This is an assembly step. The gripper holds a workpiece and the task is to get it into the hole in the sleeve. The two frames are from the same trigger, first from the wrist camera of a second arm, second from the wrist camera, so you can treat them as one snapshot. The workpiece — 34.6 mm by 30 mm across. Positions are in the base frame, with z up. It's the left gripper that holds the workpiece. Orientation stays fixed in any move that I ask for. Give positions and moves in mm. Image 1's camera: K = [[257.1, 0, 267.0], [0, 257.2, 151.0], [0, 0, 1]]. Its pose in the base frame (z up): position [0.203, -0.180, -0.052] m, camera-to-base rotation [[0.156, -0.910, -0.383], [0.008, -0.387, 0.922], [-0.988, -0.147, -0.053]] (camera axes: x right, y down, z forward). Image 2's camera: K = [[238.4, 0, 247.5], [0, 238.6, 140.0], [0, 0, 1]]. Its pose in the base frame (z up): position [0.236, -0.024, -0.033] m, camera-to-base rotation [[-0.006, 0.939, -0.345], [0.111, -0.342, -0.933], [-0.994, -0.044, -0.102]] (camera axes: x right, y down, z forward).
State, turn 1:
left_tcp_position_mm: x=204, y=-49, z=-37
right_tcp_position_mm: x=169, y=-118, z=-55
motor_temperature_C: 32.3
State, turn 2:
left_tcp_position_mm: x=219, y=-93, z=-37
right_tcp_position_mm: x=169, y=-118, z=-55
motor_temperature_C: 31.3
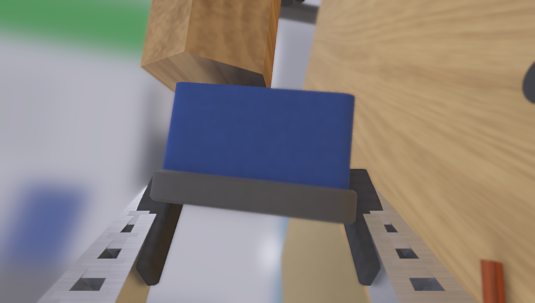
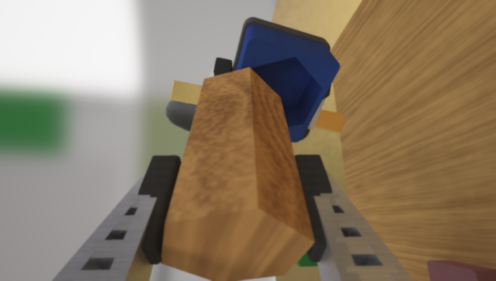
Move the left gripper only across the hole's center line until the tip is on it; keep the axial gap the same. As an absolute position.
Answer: x=218, y=-91, z=-54

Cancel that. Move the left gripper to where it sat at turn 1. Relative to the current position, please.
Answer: x=-15, y=44, z=0
